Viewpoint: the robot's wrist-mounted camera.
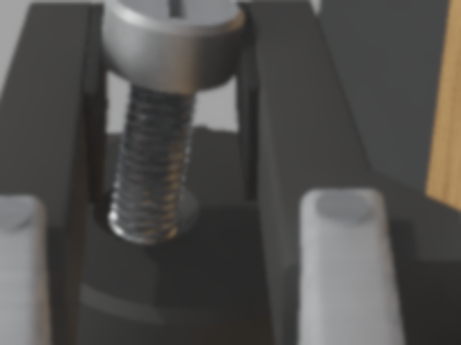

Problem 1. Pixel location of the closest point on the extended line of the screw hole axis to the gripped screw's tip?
[145, 191]
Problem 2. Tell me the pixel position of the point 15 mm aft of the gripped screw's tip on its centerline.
[160, 110]
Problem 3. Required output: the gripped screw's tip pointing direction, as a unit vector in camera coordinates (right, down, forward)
[-0.15, 0.93, 0.33]
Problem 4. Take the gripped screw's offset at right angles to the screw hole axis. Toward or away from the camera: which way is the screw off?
Toward the camera
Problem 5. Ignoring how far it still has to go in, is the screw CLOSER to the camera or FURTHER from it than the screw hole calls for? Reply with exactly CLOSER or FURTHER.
CLOSER
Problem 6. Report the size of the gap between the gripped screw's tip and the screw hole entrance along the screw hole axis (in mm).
2.7
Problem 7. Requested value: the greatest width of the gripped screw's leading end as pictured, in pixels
66
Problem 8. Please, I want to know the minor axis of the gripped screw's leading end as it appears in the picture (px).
34
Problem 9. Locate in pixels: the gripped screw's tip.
[143, 226]
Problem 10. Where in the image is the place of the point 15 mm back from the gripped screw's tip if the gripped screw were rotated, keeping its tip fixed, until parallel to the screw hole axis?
[140, 114]
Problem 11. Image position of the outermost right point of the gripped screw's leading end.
[176, 229]
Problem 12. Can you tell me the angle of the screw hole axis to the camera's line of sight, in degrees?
55
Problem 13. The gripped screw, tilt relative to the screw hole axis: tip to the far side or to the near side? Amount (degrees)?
5 degrees to the near side
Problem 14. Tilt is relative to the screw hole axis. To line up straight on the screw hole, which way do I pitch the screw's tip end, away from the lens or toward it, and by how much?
Away from the lens, 5°
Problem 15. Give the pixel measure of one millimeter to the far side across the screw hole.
4.7
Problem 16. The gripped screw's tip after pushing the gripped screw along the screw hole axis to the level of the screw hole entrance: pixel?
[143, 246]
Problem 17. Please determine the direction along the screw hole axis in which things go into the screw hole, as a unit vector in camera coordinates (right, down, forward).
[0.00, 0.91, 0.42]
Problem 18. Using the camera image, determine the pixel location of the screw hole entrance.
[146, 210]
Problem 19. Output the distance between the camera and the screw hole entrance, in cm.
16.7 cm
